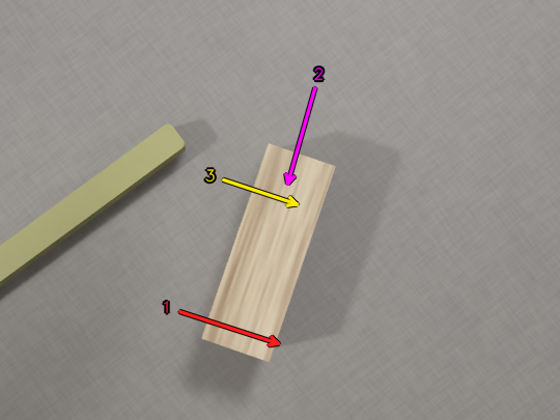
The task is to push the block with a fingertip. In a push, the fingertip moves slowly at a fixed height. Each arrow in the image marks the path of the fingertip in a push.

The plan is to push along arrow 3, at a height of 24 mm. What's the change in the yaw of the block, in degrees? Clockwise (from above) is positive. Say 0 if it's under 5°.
27
